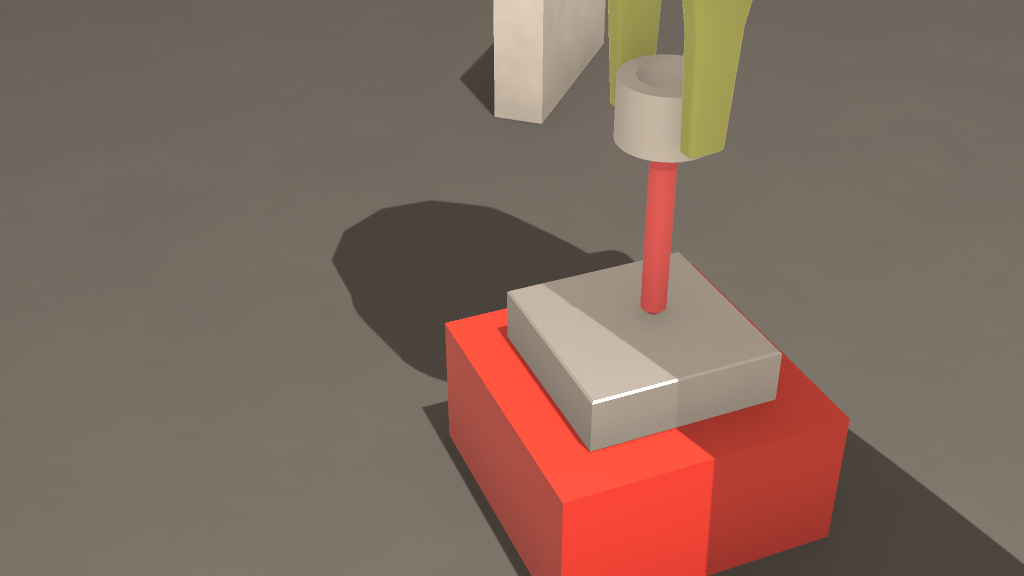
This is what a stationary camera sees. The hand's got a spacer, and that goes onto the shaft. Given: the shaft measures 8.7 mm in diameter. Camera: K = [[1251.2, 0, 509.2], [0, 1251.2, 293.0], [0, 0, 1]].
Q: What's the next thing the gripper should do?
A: It's lined up and straight, so slide it straight on.
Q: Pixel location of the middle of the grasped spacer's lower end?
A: [665, 139]
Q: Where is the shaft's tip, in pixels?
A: [663, 159]
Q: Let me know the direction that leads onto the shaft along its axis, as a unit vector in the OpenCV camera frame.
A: [0.00, 0.83, 0.55]
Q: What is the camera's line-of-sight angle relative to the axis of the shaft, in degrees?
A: 62.9°
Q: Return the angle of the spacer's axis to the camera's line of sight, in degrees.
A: 63.8°
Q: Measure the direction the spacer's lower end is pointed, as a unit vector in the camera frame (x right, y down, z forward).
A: [0.00, 0.83, 0.55]
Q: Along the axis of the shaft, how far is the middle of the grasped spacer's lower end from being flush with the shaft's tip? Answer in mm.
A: 8 mm
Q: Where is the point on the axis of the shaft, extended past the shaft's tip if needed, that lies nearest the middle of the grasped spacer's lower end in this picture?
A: [665, 136]
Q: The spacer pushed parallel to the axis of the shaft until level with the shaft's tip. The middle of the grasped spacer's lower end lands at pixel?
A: [663, 162]
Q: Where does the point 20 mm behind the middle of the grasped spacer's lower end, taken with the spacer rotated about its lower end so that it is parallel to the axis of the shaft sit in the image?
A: [669, 77]
